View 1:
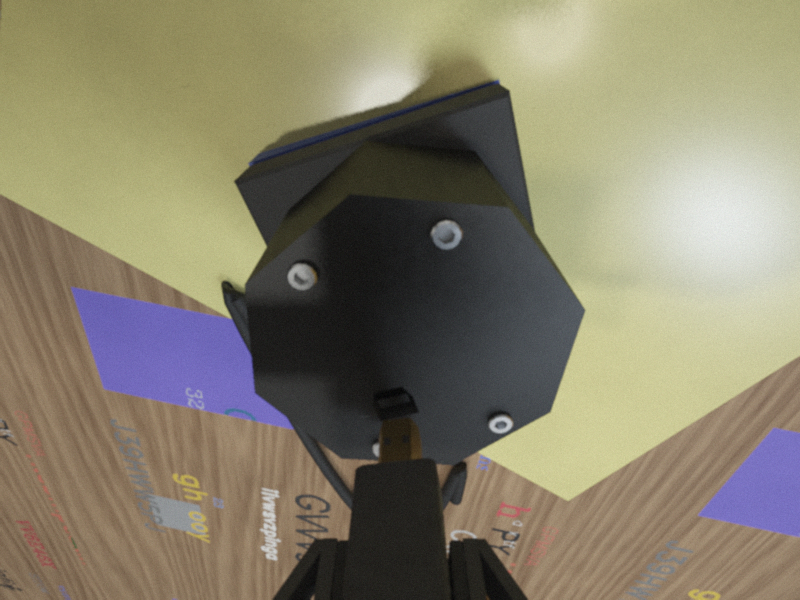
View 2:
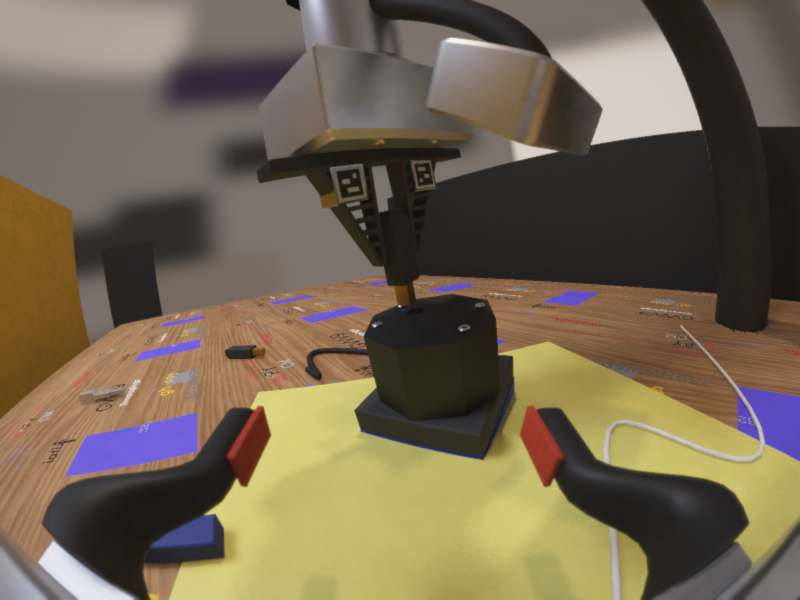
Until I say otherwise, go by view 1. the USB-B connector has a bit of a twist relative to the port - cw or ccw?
cw
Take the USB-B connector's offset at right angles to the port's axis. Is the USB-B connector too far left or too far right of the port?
right
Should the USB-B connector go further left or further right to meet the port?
left
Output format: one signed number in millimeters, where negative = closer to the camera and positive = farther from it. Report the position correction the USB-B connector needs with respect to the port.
-3
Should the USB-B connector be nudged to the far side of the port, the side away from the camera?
No
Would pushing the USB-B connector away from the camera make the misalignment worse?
Yes
